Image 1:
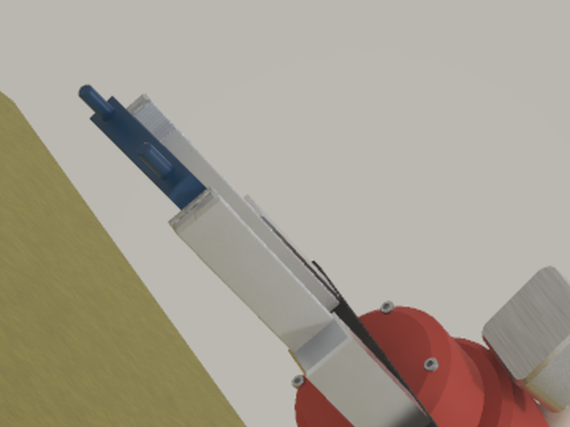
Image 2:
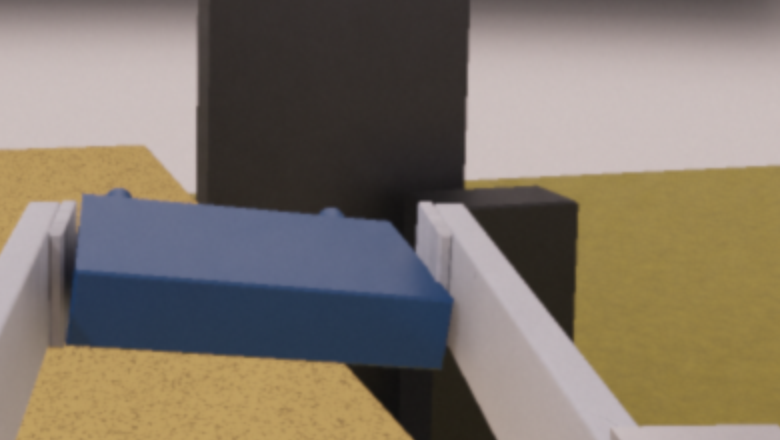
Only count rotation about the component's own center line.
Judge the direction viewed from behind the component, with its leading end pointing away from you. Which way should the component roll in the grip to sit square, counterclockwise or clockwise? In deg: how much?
6.8 deg counterclockwise
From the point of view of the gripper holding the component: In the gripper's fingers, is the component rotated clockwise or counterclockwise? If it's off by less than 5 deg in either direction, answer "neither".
clockwise
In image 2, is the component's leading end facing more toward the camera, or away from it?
away
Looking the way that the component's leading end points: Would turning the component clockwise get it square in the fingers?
no
